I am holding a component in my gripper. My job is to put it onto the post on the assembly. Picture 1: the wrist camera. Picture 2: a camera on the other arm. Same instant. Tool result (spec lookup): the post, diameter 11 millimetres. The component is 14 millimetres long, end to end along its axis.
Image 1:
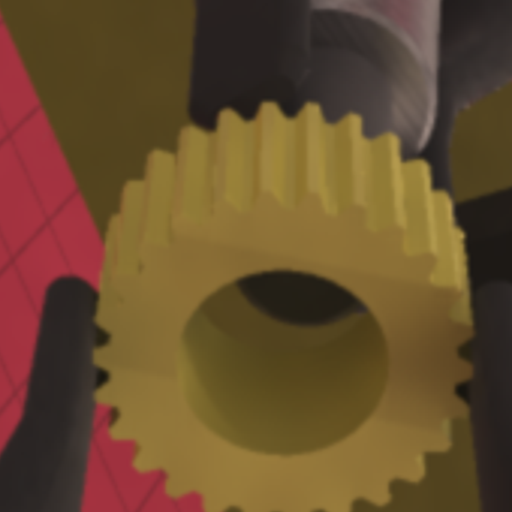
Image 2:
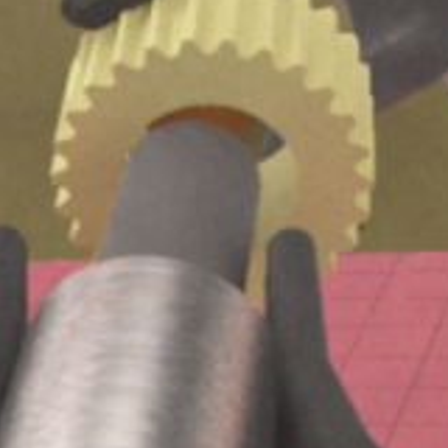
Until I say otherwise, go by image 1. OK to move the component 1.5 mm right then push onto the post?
Not yet. Tilt the component's tail end 4° left, pivoting on its leading end. Then make that move, and push it straight on.
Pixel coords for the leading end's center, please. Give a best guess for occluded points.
(284, 265)
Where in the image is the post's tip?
(304, 266)
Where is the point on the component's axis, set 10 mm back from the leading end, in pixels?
(283, 335)
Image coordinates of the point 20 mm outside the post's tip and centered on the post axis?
(284, 415)
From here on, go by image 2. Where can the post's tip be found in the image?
(193, 177)
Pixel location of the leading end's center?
(210, 181)
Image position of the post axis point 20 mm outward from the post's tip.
(216, 71)
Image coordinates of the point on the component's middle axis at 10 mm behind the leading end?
(217, 120)
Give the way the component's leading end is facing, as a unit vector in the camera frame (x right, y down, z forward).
[-0.11, 0.44, -0.89]
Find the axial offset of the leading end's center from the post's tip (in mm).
1.0 mm
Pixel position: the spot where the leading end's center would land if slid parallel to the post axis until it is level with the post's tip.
(209, 187)
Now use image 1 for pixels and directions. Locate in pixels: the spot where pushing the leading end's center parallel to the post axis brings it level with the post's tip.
(285, 258)
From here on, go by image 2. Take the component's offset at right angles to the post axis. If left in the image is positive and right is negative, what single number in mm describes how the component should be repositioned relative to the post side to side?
+1.4 mm
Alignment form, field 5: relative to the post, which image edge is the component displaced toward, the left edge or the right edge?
Right edge
